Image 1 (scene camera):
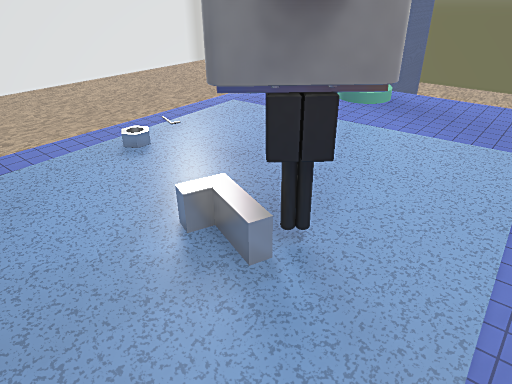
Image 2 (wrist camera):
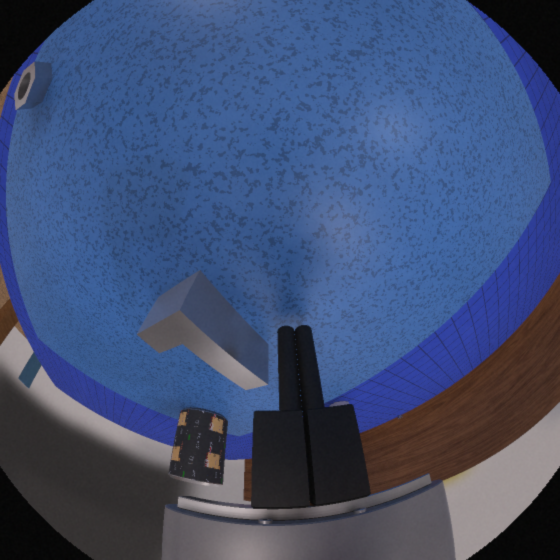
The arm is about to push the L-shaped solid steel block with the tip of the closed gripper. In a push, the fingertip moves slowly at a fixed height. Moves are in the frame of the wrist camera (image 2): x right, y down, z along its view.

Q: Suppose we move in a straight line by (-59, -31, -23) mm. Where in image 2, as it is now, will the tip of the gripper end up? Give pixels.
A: (190, 283)

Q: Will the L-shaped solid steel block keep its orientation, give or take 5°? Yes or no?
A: No

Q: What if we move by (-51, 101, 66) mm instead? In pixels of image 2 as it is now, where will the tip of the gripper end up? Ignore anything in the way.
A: (241, 403)

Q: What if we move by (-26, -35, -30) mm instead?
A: (246, 275)

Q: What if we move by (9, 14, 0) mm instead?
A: (307, 350)
